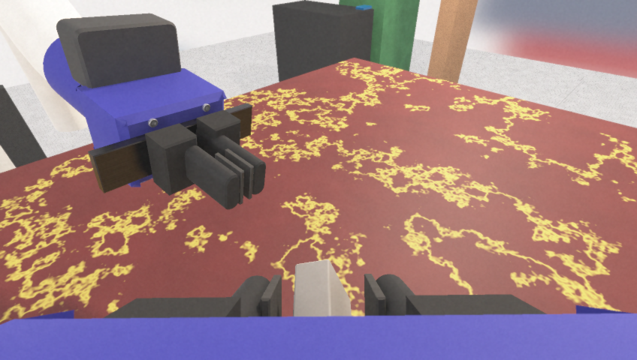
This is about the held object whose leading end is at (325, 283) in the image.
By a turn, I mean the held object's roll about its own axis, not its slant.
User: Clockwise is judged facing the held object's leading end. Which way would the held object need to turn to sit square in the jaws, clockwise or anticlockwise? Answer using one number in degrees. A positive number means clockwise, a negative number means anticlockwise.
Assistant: -15
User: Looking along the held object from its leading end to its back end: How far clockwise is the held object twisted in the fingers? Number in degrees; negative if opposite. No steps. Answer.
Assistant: 15
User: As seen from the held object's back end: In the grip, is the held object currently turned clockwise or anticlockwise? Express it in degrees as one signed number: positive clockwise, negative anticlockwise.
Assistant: -15
